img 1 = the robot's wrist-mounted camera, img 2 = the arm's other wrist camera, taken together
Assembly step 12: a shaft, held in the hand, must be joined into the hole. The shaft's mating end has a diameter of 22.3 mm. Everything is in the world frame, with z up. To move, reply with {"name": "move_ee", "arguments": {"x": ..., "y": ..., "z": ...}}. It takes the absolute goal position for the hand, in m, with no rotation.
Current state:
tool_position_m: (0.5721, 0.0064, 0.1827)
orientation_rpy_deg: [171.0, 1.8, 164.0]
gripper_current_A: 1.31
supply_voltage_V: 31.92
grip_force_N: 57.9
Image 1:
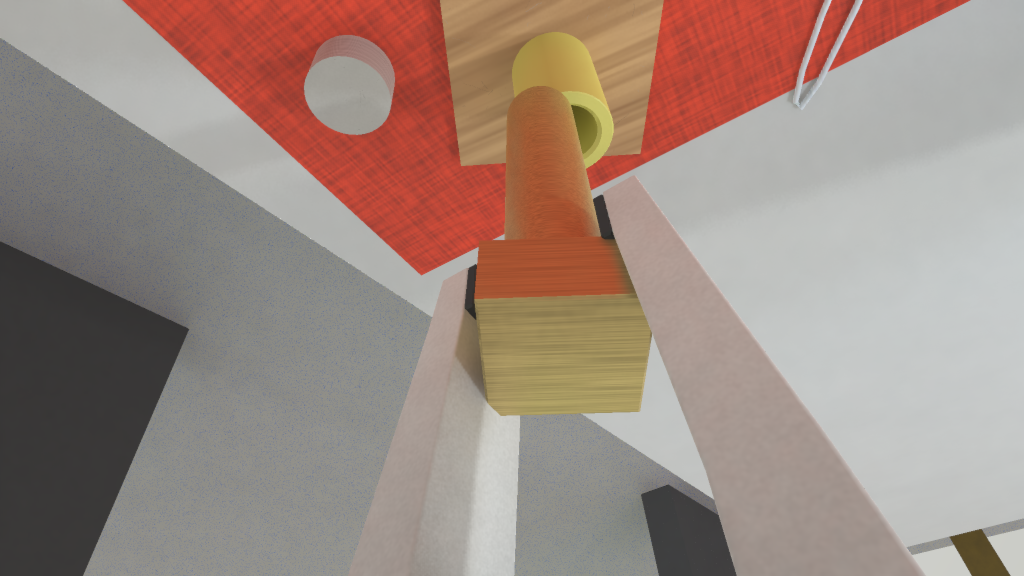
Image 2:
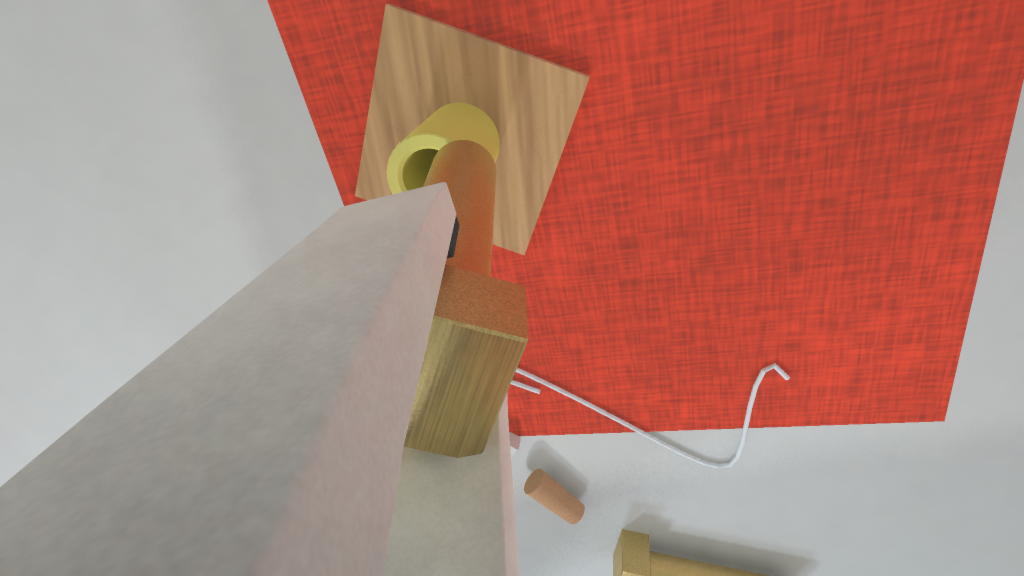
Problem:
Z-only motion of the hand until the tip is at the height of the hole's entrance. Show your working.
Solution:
Now at (0.5721, 0.0064, 0.1827)
Move by (0.0000, 0.0000, -0.0078)
x: 0.5721 + 0.0000 = 0.5721
y: 0.0064 + 0.0000 = 0.0064
z: 0.1827 - 0.0078 = 0.1749
=> {"name": "move_ee", "arguments": {"x": 0.5721, "y": 0.0064, "z": 0.1749}}
